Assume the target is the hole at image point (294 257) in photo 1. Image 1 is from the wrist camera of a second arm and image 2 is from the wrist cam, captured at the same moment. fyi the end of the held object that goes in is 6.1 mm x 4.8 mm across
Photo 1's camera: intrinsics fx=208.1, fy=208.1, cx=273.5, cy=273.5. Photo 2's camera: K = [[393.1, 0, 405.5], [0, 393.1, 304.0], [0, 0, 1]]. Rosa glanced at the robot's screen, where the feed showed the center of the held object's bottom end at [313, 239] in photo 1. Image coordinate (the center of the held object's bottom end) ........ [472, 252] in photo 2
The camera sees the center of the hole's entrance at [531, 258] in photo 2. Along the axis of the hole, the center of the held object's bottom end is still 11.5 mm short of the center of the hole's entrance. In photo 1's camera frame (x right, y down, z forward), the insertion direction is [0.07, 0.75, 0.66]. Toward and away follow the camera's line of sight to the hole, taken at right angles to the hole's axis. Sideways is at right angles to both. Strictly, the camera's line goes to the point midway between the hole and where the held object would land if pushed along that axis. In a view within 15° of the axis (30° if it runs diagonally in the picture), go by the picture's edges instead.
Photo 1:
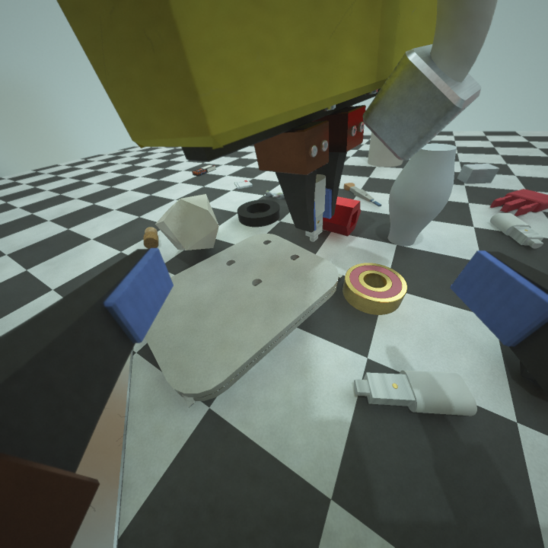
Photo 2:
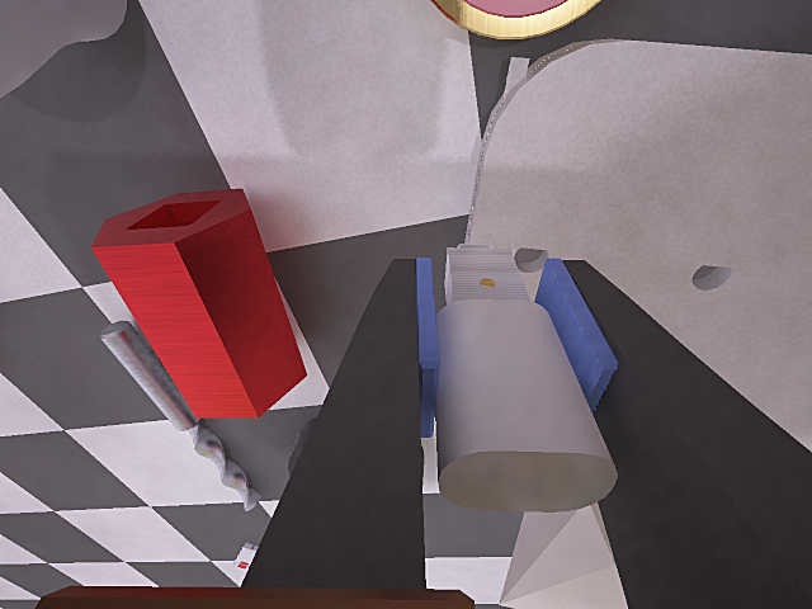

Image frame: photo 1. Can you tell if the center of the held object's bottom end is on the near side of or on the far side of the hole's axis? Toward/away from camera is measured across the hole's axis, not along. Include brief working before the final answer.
Photo 1: tip at [313, 239], hole at [294, 257]
Photo 2: tip at [472, 252], hole at [531, 258]
Let g be the gap along the axis, d the offset away from photo 1's camera, and s the offset to the right in photo 1
s ≈ 13.3 mm
In photo 1 it looks 12.7 mm out along the axis: 0.8 g + 0.6 d - 0.03 s = 12.7
In photo 2 it looks -8.6 mm across the axis (right is positive): -0.99 d - 0.17 s = -8.6
Solving: g = 11.6 mm, d = 6.4 mm
Answer: far side
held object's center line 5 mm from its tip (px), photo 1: [313, 233]
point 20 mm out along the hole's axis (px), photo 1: [294, 233]
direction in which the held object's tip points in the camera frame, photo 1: [0.13, 0.73, 0.68]
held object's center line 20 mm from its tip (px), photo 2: [489, 326]
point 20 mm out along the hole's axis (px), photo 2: [552, 317]
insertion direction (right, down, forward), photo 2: [0.08, -0.58, 0.81]
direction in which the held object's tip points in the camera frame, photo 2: [0.03, -0.59, 0.80]
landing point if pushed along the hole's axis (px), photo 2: [469, 225]
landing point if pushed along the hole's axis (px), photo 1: [313, 252]
